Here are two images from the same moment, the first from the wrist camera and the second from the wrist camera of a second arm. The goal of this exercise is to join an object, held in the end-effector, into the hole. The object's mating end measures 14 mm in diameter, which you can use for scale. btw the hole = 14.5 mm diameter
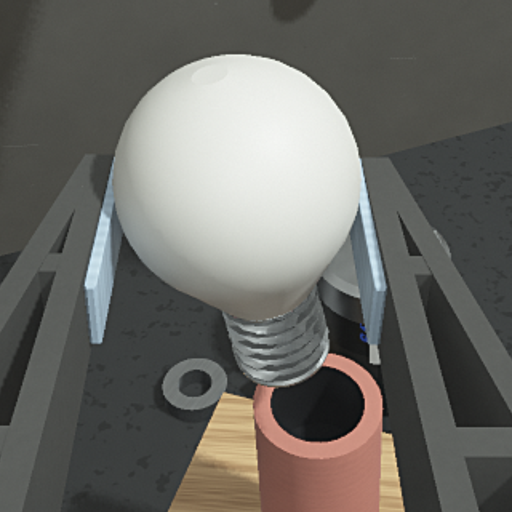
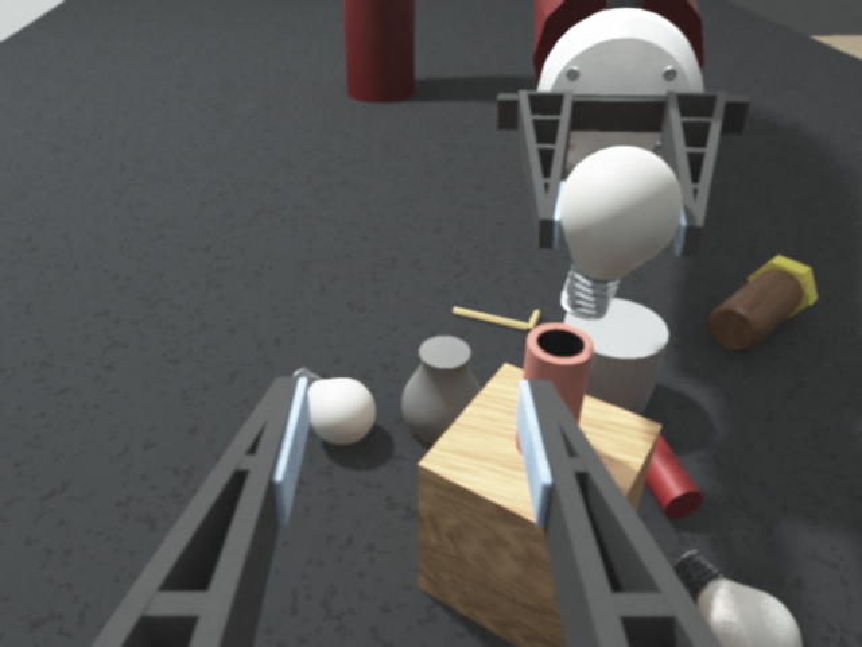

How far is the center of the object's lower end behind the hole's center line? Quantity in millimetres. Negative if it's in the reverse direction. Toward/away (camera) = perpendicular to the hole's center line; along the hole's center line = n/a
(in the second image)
1.6
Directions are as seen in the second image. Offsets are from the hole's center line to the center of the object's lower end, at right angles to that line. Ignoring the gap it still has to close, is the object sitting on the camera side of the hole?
No
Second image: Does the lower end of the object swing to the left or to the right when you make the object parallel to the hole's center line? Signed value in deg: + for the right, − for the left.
8
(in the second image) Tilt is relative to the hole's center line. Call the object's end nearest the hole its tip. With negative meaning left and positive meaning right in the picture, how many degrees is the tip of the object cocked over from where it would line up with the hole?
-8°
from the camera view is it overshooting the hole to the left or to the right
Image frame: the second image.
to the right
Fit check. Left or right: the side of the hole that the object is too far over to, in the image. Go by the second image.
Right
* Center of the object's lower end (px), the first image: (283, 350)
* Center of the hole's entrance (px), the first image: (317, 402)
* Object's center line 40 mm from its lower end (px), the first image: (223, 125)
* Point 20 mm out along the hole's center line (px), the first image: (315, 306)
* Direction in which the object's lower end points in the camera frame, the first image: [0.20, 0.84, 0.51]
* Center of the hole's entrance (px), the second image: (560, 342)
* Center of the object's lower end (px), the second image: (583, 307)
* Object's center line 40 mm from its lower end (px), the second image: (629, 179)
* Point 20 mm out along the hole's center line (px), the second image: (569, 286)
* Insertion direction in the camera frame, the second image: [-0.01, 0.81, 0.59]
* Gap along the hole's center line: 12.9 mm
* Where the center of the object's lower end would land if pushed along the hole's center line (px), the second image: (577, 342)
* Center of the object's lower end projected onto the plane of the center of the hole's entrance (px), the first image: (286, 410)
